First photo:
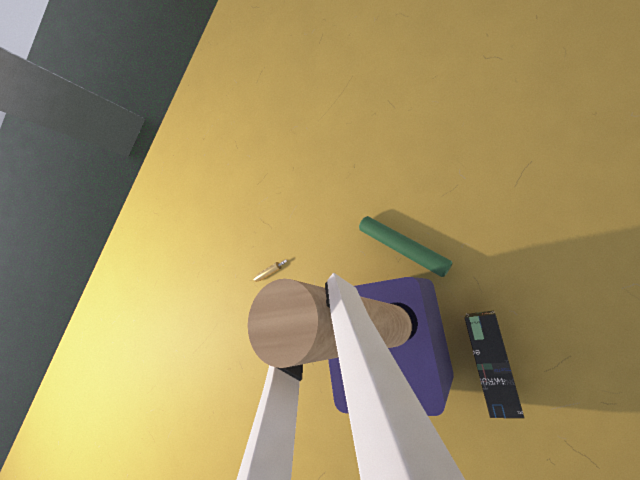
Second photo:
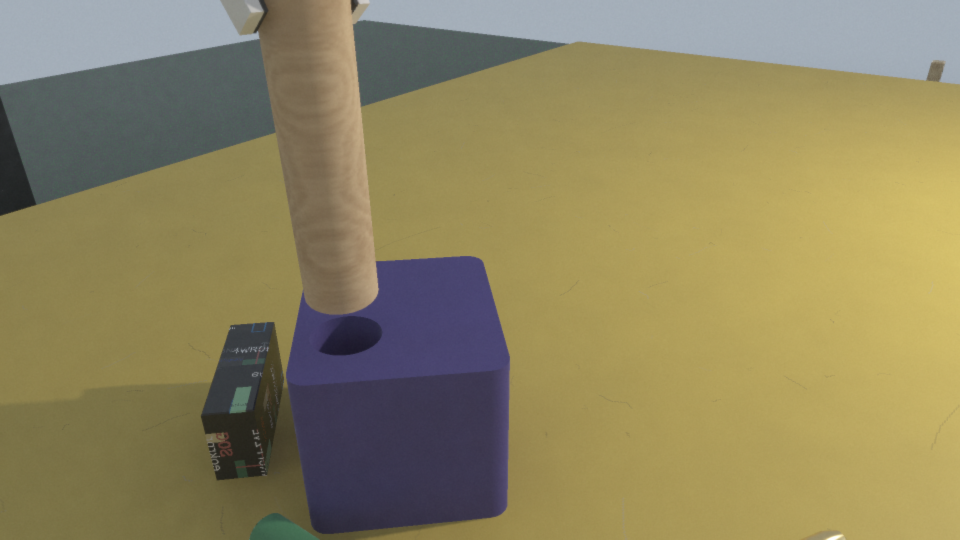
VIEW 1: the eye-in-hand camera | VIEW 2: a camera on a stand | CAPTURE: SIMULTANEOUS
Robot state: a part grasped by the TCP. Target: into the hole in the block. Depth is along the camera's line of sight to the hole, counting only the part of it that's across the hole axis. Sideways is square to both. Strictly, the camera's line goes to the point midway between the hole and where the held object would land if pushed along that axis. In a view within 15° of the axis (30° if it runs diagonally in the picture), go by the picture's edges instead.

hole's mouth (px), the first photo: [397, 321]
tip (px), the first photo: [390, 325]
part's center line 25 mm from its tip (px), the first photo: [379, 324]
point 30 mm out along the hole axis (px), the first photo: [387, 326]
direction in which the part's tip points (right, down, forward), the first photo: [0.48, 0.25, 0.84]
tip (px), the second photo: [341, 291]
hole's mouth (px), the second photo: [346, 334]
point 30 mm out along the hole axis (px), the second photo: [338, 271]
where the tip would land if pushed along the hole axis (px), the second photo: [346, 334]
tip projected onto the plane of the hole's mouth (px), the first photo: [397, 322]

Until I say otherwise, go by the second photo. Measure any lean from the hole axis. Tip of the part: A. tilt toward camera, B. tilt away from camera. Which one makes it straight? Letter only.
A

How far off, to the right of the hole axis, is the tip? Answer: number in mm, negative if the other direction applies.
0

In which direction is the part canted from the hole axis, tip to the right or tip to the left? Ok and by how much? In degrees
1° right

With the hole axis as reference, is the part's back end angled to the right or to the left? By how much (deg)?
1° left
